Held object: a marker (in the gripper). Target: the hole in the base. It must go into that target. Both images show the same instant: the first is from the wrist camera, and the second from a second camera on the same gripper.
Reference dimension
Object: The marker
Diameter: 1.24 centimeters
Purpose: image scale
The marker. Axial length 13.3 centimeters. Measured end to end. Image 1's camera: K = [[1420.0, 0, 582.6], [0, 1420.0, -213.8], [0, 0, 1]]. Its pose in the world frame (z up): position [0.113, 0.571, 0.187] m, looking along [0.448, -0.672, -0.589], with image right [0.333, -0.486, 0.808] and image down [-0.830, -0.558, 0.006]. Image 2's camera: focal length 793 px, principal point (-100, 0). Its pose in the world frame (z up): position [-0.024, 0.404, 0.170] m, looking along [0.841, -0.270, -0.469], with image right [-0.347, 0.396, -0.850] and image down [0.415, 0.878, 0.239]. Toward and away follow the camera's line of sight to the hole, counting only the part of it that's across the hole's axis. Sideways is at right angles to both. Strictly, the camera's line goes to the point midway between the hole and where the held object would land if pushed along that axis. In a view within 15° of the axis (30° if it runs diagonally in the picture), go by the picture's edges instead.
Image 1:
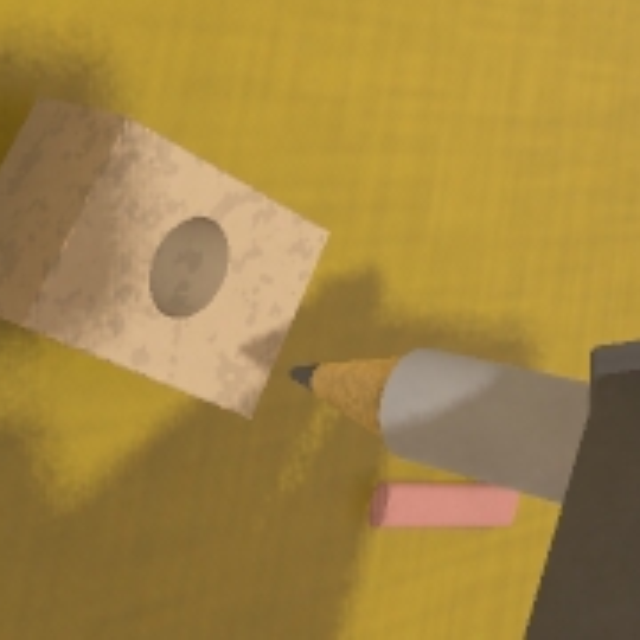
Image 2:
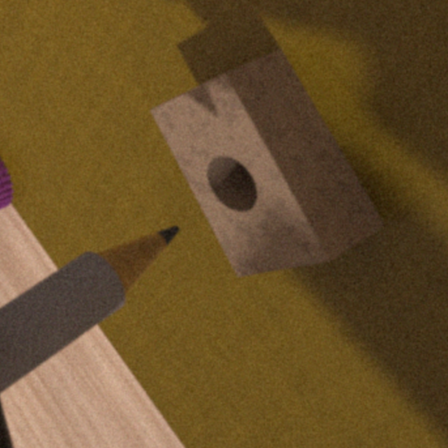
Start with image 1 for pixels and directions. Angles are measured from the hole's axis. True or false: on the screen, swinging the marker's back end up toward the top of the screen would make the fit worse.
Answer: True
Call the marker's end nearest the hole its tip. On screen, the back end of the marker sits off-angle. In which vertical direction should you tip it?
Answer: Down
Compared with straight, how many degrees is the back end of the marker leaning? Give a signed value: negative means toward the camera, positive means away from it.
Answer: -4.7°
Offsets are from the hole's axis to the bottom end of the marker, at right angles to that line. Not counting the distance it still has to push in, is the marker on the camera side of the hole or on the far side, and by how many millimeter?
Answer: On the camera side, 2 mm.
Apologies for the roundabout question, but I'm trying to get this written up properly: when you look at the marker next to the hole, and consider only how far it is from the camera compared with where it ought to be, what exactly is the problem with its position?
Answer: It's too close to the camera
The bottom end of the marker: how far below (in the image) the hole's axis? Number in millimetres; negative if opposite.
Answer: +8
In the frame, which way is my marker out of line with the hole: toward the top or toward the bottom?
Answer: bottom
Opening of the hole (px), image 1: (190, 267)
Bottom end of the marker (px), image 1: (292, 372)
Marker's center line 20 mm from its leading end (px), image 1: (402, 399)
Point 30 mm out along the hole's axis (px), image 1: (337, 314)
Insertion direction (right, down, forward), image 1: [-0.81, -0.01, 0.59]
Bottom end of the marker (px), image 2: (177, 228)
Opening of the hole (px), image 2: (231, 183)
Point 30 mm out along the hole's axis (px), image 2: (144, 230)
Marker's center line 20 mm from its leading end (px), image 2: (111, 273)
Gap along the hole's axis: 28 mm
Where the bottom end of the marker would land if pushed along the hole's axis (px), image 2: (260, 182)
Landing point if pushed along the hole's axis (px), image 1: (154, 322)
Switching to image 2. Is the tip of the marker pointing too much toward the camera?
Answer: Yes
